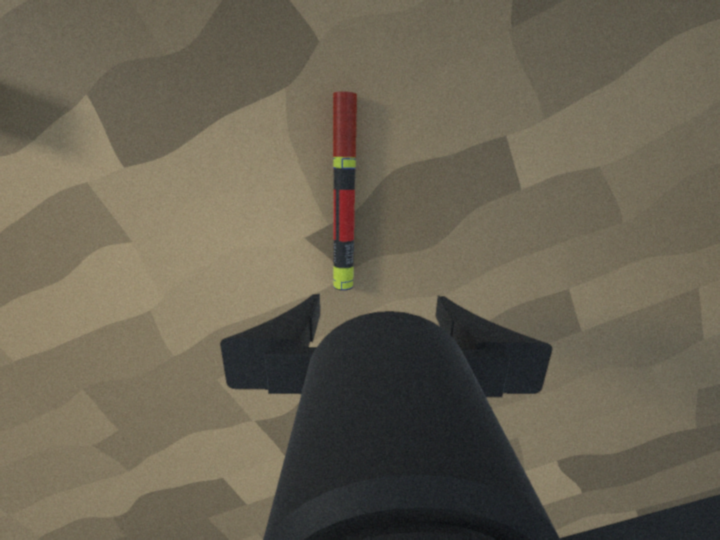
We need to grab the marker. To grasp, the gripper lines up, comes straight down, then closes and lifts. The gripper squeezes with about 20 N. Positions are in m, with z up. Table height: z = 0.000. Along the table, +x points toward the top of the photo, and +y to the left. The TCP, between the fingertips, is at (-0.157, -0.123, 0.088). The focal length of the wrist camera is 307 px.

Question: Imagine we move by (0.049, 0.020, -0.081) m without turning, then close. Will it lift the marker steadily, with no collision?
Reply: Yes

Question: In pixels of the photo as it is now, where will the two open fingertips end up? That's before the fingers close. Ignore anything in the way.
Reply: (304, 197) and (390, 199)

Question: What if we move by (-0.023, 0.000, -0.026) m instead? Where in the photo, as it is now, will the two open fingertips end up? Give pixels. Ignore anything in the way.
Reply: (326, 318) and (424, 319)

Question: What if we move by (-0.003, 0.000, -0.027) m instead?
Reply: (325, 289) and (426, 290)

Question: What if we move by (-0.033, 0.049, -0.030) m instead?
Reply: (255, 328) and (349, 330)

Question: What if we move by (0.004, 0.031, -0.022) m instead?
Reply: (275, 282) and (378, 283)

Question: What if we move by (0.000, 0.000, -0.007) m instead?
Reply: (321, 298) and (433, 300)

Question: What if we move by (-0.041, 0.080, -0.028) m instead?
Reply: (211, 340) and (305, 342)

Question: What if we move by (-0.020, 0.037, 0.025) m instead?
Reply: (241, 362) and (369, 364)

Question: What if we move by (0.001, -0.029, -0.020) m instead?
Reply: (371, 287) and (475, 289)
